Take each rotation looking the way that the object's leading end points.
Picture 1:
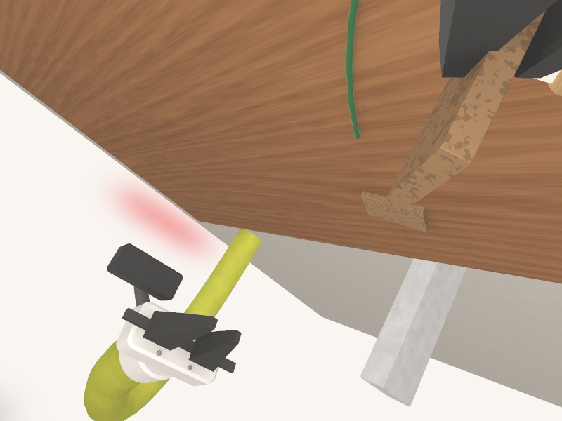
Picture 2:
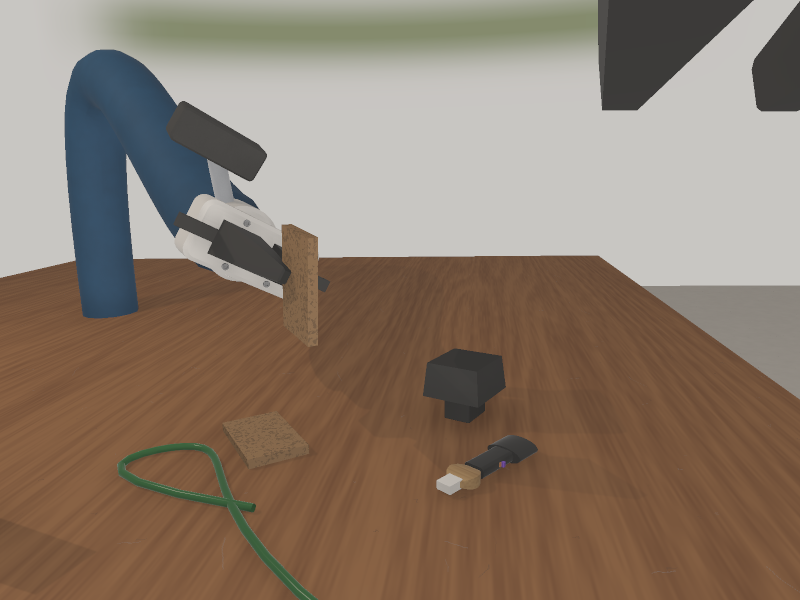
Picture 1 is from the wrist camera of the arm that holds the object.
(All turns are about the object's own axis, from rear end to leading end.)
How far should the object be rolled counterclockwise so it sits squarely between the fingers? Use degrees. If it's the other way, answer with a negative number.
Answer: 29
